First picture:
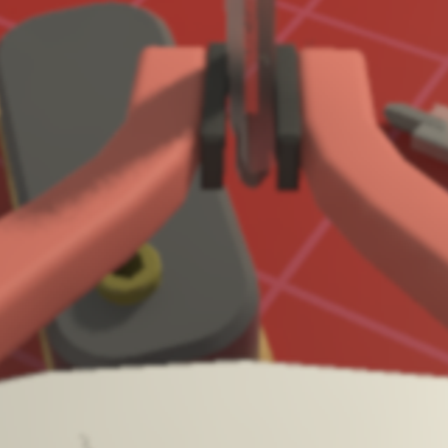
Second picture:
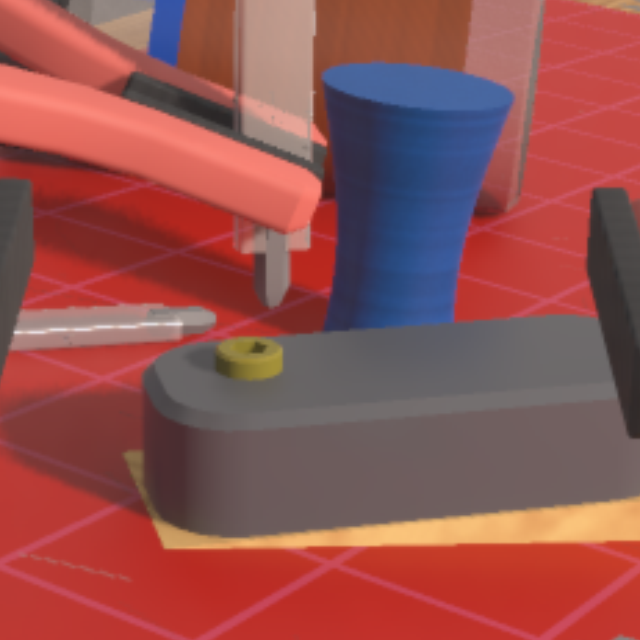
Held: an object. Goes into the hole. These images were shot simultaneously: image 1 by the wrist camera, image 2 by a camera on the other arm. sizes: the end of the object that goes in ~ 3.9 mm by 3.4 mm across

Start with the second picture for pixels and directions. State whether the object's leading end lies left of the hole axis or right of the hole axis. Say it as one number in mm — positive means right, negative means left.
2.4
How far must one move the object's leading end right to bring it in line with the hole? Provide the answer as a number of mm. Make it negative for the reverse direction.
-2.4
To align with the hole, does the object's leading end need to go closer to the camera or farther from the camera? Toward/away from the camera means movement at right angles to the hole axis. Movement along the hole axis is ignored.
Farther
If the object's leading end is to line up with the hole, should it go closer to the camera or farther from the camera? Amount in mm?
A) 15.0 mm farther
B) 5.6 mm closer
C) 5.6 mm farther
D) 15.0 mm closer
A
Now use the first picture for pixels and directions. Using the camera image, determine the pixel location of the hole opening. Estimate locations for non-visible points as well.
[126, 264]
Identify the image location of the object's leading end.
[252, 182]
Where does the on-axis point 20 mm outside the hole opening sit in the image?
[110, 150]
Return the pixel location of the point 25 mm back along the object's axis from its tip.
[250, 18]
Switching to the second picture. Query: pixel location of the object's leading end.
[271, 304]
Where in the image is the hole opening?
[248, 347]
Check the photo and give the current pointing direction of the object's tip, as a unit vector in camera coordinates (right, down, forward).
[-0.02, 0.95, 0.33]
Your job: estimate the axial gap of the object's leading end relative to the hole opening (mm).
10.8 mm
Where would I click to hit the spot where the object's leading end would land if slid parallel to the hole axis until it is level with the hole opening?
[270, 396]
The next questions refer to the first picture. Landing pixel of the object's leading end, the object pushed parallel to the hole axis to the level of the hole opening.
[254, 241]
